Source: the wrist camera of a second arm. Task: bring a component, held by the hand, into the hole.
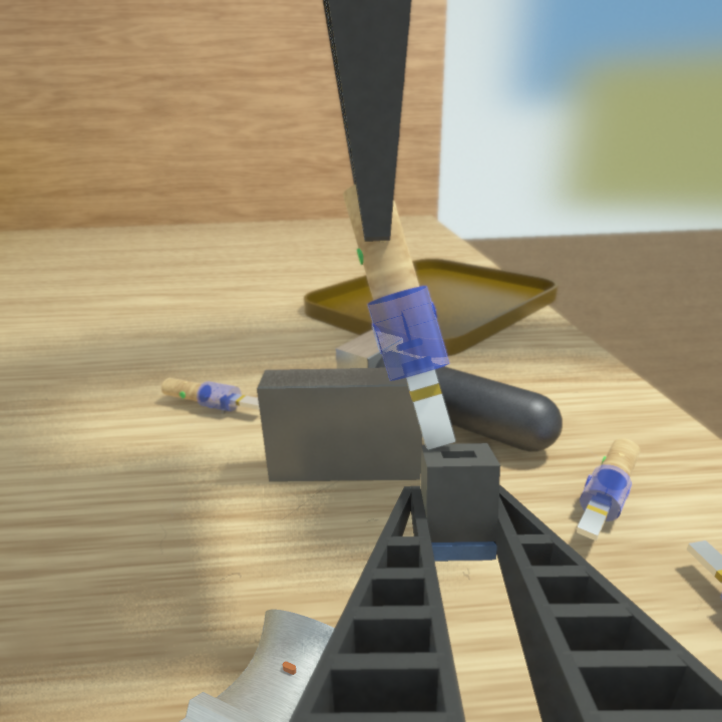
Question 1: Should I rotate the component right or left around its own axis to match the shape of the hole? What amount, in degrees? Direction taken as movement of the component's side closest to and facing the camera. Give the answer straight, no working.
Left, 3 degrees
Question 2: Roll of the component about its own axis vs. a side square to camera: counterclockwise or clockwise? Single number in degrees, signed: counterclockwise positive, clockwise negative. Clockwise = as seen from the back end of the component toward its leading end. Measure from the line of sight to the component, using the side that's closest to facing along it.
7
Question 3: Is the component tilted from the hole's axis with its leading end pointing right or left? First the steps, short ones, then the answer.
Leading end at (440, 444)
30 mm back along its center line: (404, 322)
If it were straight, that would be at (442, 318)
The difference has a component of 39.1 px left
At about 4.43 px/mm, that's 39.1 / 4.43 = 8.8 mm
Its back end leans asin(8.8 / 30) = 17° that way, so its leading end points right
=> Right
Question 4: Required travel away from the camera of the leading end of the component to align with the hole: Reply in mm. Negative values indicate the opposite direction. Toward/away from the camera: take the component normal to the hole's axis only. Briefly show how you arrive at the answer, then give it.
Leading end at (440, 444), hole at (458, 454)
Gap along the axis ≈ 1.3 mm
Pushed straight in, it lands at (440, 449)
Its miss has a component of 3.6 px away from the camera
Scale that way ≈ 1.8 px/mm
Offset = 3.6 / 1.8 = 2.0 mm
=> -2.0
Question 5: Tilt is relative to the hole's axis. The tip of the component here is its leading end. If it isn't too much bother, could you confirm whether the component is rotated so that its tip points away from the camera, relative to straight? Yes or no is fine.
No
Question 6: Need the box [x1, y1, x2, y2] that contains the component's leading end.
[425, 439, 455, 450]
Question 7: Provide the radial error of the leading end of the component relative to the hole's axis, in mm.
4.6 mm
